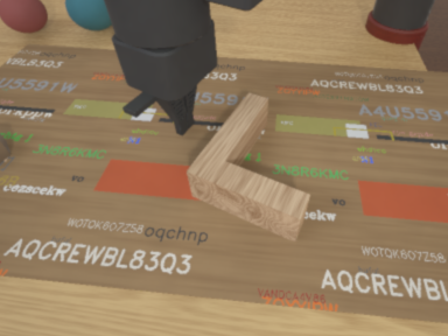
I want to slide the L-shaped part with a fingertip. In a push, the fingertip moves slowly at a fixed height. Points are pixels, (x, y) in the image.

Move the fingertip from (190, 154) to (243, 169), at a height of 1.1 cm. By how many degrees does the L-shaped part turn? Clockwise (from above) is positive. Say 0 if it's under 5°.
0
